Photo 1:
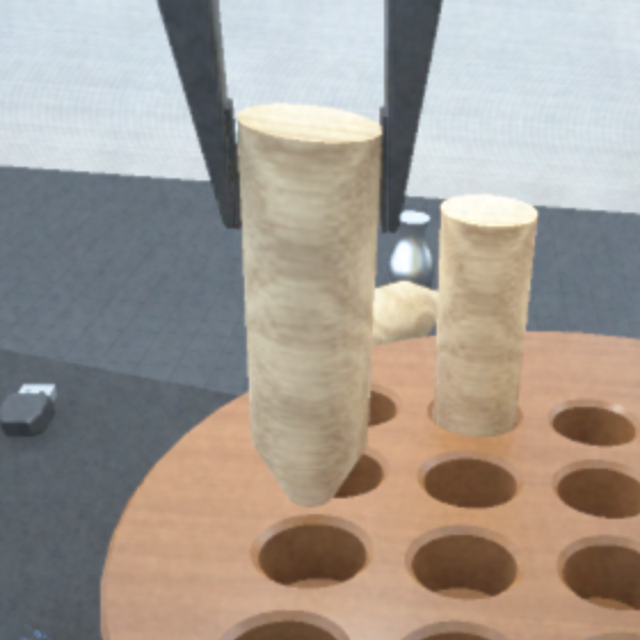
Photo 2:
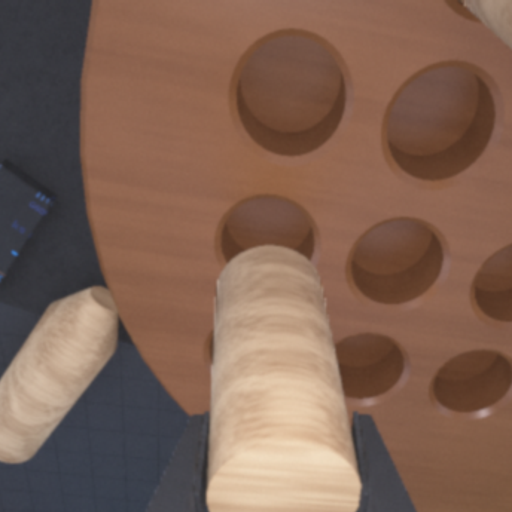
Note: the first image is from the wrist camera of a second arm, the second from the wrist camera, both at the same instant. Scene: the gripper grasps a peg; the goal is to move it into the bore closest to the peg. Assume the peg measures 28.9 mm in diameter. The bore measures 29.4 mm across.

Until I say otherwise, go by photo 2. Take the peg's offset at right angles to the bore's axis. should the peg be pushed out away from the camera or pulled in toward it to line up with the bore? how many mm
pushed out away from the camera, 2.7 mm

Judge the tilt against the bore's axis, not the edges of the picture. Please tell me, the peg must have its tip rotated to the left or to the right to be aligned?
To the right.
